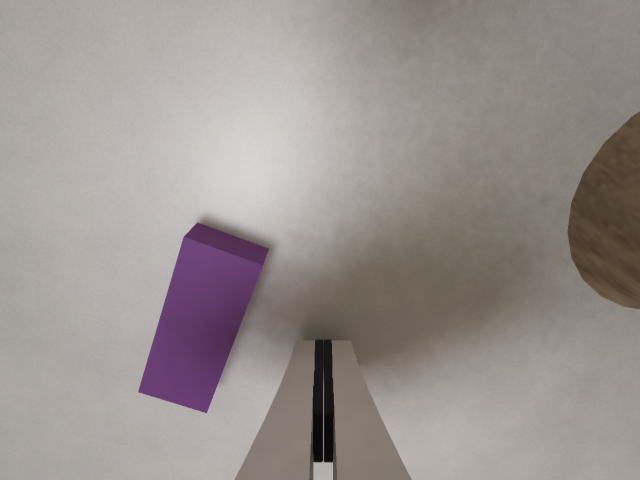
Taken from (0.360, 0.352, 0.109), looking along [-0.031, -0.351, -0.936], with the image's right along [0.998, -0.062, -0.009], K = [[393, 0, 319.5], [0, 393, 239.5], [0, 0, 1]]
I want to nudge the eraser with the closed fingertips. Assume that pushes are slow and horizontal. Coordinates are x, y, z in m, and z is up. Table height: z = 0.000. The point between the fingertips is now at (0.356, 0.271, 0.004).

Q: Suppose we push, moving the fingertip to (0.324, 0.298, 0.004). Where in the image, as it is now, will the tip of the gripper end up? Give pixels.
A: (214, 292)

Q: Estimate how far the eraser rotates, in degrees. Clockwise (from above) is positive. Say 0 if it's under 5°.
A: -22

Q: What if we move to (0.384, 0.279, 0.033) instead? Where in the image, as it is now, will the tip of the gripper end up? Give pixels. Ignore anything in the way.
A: (438, 404)

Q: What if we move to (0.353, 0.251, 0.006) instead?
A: (320, 413)

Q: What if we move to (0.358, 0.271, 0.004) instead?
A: (330, 360)
